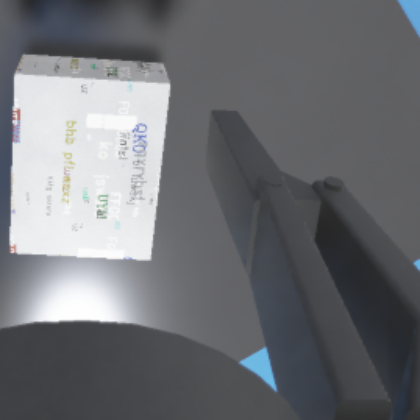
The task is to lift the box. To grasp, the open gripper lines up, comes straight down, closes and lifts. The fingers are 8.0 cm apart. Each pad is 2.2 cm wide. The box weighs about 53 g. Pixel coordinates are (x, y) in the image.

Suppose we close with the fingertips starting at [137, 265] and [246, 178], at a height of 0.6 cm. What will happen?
The fingers miss it, and close on air.
